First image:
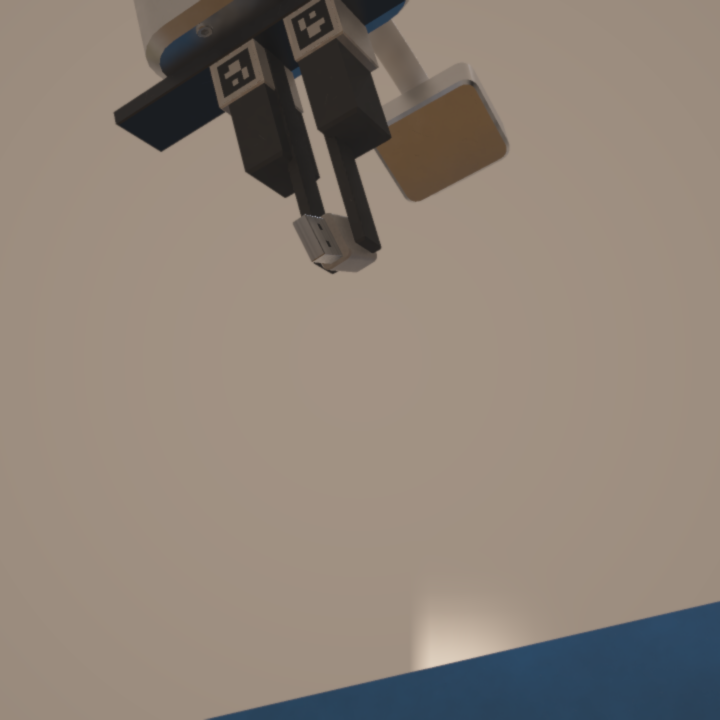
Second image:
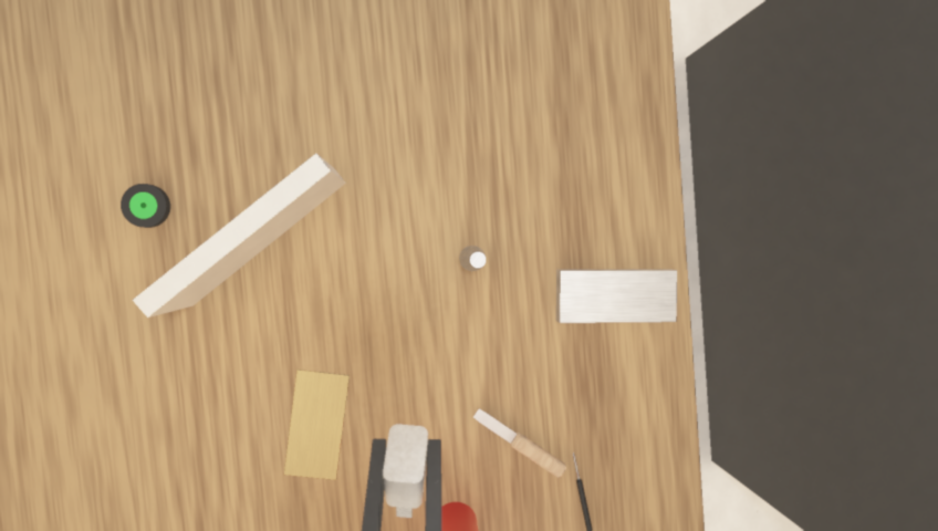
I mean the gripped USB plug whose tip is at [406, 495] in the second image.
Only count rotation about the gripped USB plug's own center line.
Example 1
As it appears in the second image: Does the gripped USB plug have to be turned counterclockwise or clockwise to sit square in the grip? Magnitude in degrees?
counterclockwise, 5 degrees

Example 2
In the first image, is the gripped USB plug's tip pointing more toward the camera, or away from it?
toward

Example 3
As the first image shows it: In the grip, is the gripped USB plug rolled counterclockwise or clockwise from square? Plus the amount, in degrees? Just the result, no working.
counterclockwise, 5 degrees

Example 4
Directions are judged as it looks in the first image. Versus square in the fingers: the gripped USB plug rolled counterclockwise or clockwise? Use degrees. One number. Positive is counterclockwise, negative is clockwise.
5

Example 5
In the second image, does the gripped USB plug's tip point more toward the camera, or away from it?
away
